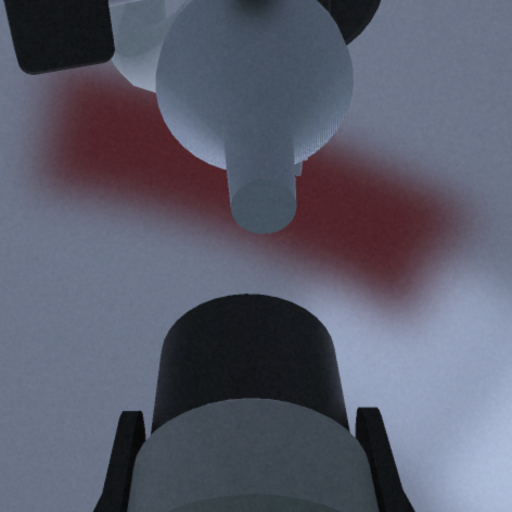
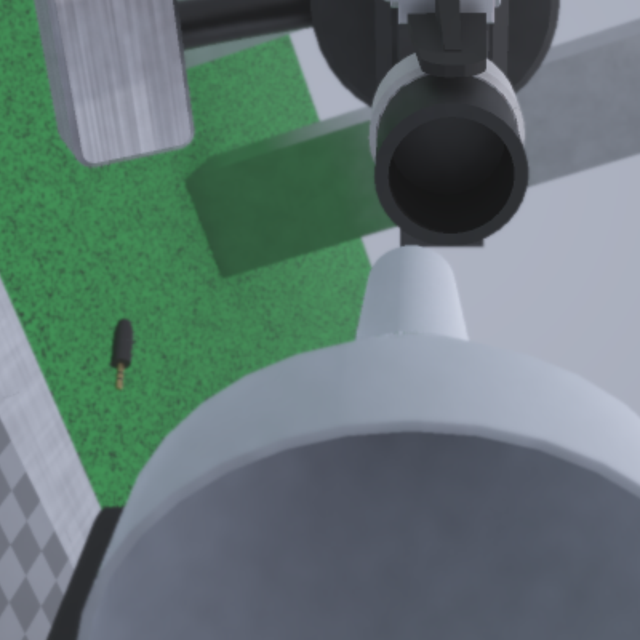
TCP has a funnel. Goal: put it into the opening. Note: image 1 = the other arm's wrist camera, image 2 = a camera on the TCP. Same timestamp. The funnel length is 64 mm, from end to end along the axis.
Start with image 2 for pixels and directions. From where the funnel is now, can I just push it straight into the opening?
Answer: No. Shift the funnel 6.9 mm right and 3.2 mm closer to the camera. Then slide it straight in.
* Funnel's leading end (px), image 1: [263, 207]
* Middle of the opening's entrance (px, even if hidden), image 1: [247, 360]
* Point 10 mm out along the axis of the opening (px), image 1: [246, 312]
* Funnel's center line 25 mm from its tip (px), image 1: [258, 141]
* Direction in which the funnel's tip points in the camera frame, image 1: [-0.01, 0.50, -0.87]
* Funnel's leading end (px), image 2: [411, 284]
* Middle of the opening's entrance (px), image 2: [451, 176]
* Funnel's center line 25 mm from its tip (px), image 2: [411, 393]
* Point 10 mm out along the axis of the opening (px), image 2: [454, 201]
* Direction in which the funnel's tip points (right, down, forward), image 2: [0.02, -0.36, 0.93]
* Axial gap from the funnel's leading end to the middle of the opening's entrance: 29.7 mm
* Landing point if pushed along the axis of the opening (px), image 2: [410, 197]
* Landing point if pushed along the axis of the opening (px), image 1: [272, 325]
